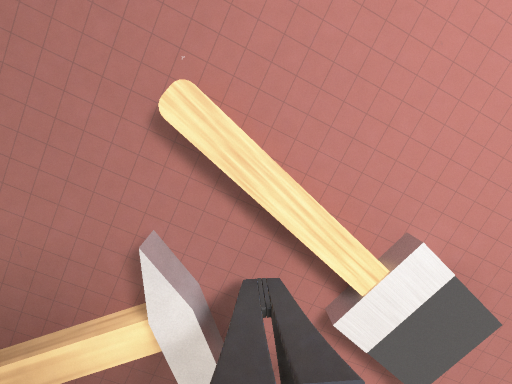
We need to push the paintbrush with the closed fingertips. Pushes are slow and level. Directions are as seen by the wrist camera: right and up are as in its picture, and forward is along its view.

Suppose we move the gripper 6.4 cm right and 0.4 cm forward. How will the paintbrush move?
It slides along with almost no turn.

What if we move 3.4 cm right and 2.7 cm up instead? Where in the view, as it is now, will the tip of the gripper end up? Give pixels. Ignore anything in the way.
(330, 227)

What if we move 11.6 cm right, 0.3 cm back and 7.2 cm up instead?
(502, 134)
